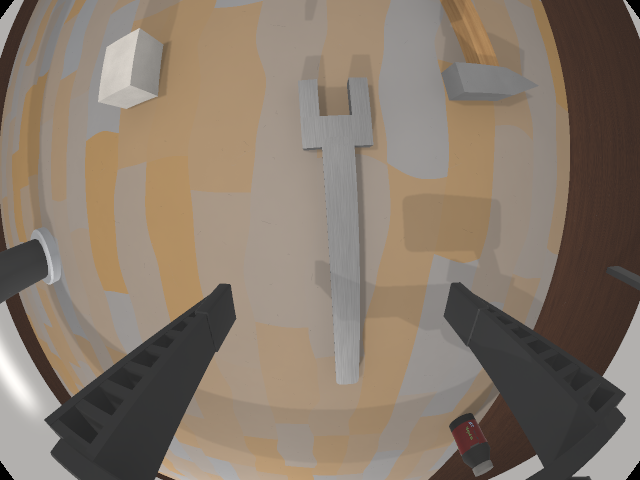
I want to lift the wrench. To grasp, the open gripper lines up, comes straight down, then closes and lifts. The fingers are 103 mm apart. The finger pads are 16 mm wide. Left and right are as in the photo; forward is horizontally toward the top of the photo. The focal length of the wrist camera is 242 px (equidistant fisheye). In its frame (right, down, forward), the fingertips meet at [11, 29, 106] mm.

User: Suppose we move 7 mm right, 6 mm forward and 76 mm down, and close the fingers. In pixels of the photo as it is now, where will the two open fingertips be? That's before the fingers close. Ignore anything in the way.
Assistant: [276, 245] and [411, 245]

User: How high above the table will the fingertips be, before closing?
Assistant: 20 mm

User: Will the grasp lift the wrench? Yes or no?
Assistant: No
